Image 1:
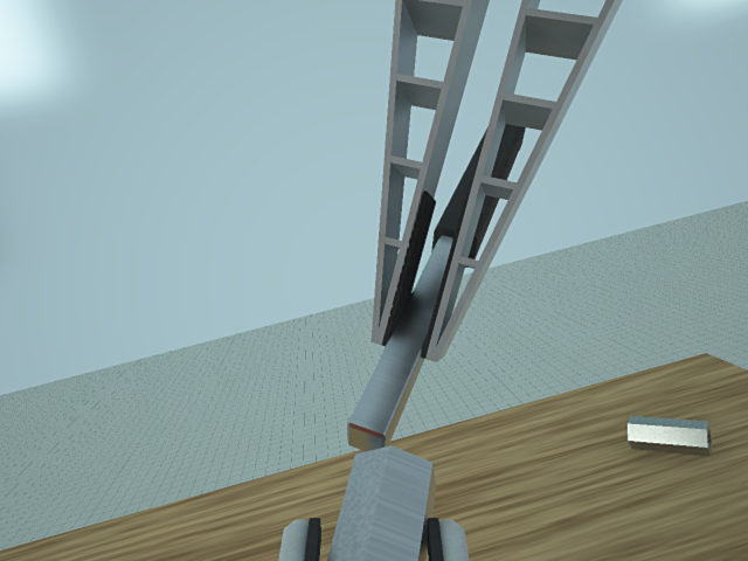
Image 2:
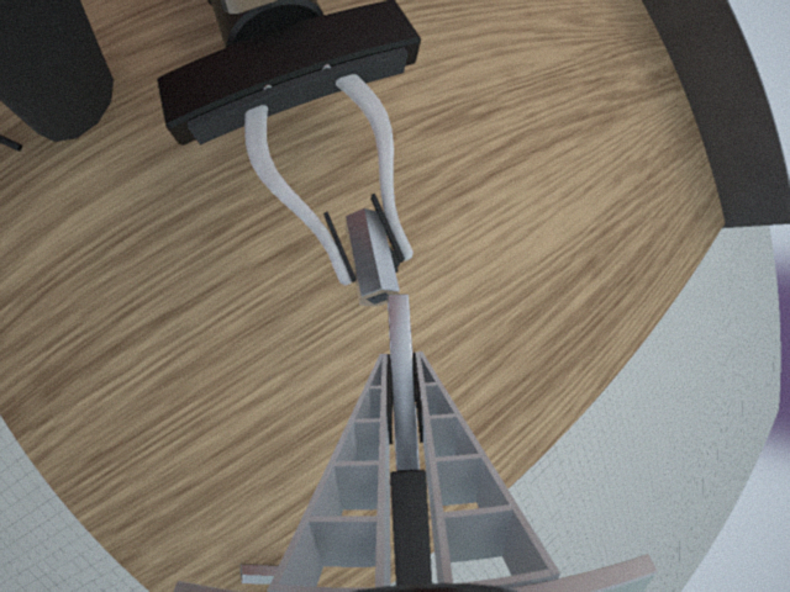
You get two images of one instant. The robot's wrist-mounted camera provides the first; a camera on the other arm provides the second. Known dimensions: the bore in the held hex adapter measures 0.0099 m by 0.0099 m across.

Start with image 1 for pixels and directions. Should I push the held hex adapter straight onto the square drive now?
No. Tilt the held hex adapter's back end 9° to the left, pivoting on its leading end. Turn it 20° anticlockwise, as seen from its back end. Move the held hex adapter 9 mm to the left and 2 mm toward the viewer. Then slide it straight on.
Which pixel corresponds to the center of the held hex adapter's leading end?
(396, 469)
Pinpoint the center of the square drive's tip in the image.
(364, 442)
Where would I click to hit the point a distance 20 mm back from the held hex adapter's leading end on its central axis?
(378, 557)
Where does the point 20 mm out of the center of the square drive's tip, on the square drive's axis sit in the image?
(328, 521)
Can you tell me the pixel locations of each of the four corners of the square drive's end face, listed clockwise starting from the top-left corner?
(348, 426), (381, 438), (380, 457), (349, 445)
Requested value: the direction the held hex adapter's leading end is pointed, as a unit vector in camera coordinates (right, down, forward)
[0.21, -0.67, 0.72]
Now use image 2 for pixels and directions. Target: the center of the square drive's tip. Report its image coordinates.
(398, 297)
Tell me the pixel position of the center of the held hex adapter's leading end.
(379, 298)
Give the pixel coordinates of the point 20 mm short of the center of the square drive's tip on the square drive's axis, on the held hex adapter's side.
(395, 258)
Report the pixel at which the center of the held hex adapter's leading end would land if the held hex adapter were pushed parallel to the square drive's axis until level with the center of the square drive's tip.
(379, 301)
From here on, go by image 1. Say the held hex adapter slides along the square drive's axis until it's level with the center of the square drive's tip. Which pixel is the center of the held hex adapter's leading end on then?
(398, 463)
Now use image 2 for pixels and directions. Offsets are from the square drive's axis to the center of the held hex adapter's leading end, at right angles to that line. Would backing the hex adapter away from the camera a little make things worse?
Yes
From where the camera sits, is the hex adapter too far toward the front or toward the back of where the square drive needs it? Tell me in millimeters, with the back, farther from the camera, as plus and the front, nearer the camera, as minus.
+4 mm
